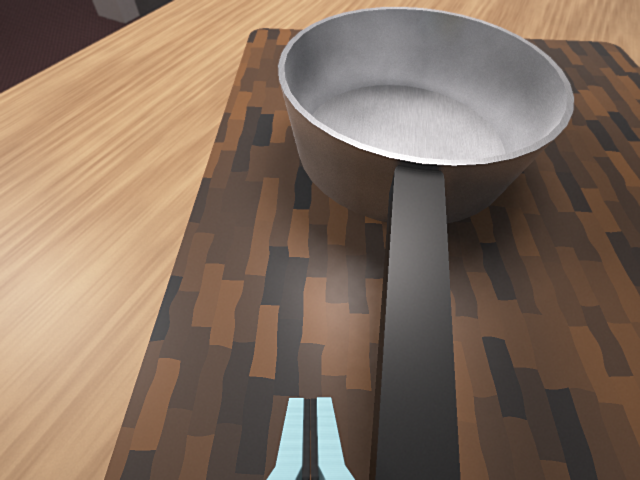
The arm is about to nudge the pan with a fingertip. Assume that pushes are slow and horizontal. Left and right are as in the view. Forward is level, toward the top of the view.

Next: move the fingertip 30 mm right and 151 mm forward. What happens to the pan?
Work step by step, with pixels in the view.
The push goes from (310, 419) to (369, 115).
In the view, it goes mostly up.
The center of mass is at (407, 128). Projected to the push's height, it's at (417, 91).
The push's line passes left of the center of mass.
Pushing up, left of the center of mass, turns it clockwise.
Answer: It slides, and turns clockwise by about 10° (seen from above).

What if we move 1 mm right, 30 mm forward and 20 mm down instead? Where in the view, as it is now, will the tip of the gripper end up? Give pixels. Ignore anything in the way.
(313, 344)

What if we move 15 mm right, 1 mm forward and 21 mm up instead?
(369, 398)
